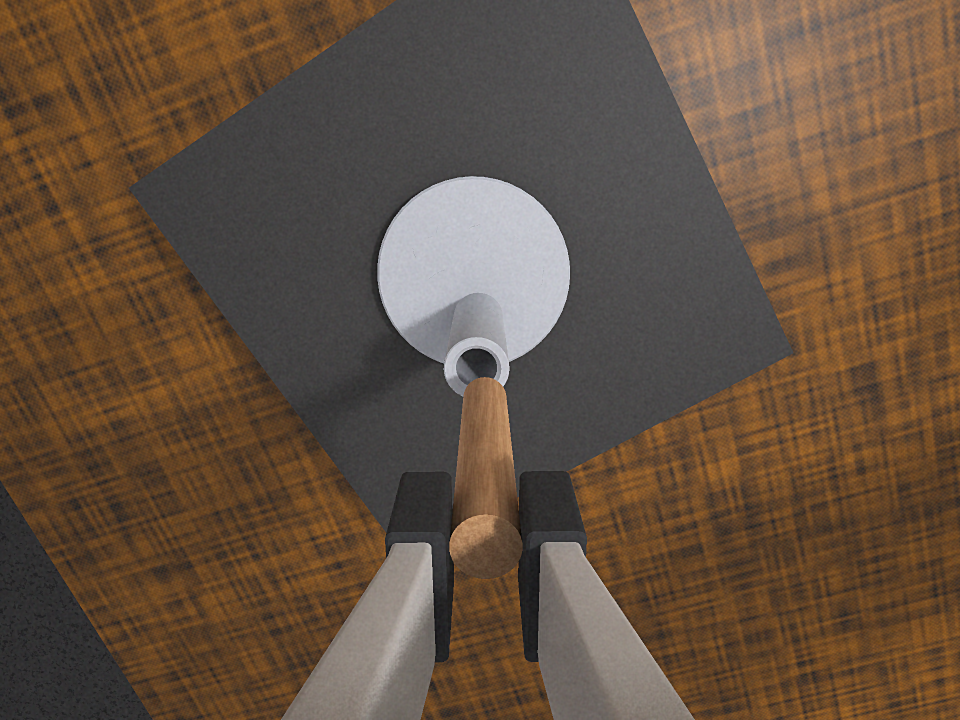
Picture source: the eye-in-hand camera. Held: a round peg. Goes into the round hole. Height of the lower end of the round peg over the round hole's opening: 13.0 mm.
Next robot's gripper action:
Shift the round peg 0.2 cm to the left and 0.4 cm nearer to the camera. Then guide it straight in.
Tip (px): (484, 397)
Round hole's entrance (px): (476, 369)
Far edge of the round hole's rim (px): (476, 388)
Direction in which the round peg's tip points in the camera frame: [0.01, -0.27, 0.96]
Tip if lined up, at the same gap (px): (476, 384)
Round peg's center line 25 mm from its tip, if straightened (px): (485, 436)
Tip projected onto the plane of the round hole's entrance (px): (484, 381)
